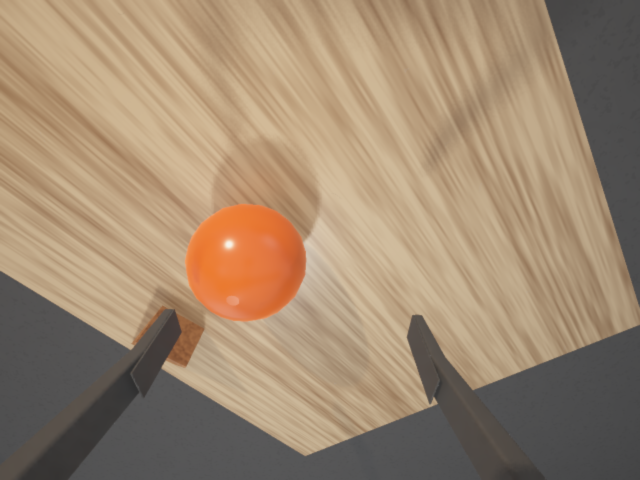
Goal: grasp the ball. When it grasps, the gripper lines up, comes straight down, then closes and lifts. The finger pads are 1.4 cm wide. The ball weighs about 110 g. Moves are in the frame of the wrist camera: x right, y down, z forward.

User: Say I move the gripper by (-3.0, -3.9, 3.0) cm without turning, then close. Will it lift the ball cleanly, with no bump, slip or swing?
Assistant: Yes
